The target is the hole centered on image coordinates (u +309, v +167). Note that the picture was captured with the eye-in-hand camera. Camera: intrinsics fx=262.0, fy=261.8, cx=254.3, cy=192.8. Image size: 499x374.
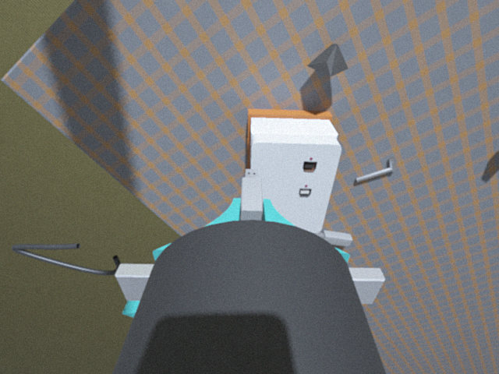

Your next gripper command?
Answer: Shift the held part 40 mm to the right and 8 mm away from the viewer. Then slide it straight in.

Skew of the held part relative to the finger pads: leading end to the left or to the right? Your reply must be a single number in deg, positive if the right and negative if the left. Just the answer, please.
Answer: -1
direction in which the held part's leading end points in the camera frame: [-0.01, -0.59, 0.80]
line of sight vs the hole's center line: 33 degrees
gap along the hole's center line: 9 mm
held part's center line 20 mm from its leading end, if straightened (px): (251, 191)
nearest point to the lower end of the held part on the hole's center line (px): (311, 174)
